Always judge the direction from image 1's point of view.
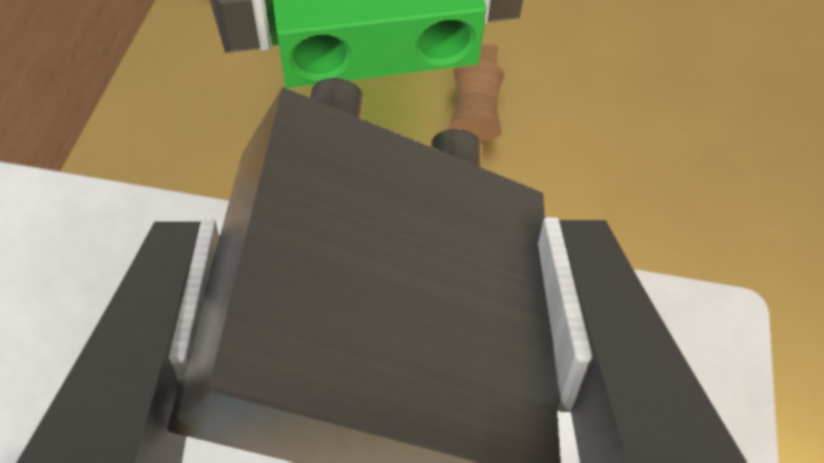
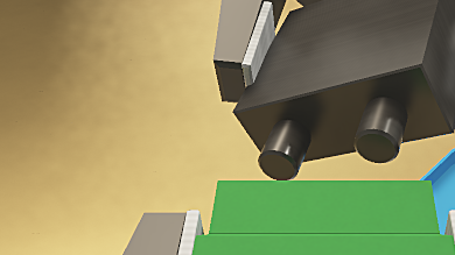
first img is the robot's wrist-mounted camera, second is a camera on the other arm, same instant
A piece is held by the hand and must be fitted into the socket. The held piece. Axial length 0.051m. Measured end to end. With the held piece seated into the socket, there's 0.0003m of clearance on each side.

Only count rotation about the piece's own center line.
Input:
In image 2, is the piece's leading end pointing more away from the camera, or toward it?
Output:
Toward

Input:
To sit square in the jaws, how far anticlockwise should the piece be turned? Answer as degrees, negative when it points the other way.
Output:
27.3
